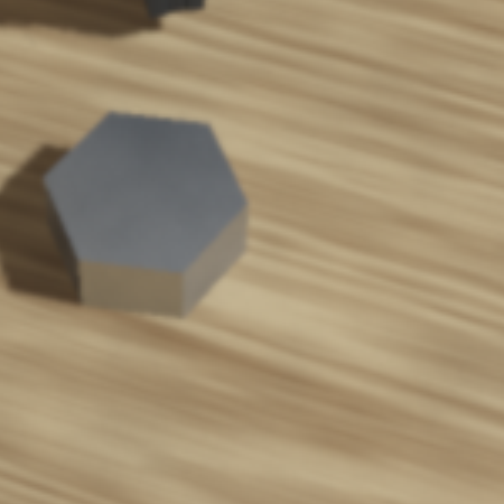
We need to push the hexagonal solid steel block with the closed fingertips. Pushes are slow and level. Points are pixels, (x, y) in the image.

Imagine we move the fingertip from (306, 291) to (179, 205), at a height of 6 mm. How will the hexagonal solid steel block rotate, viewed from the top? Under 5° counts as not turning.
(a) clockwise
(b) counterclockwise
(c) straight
b
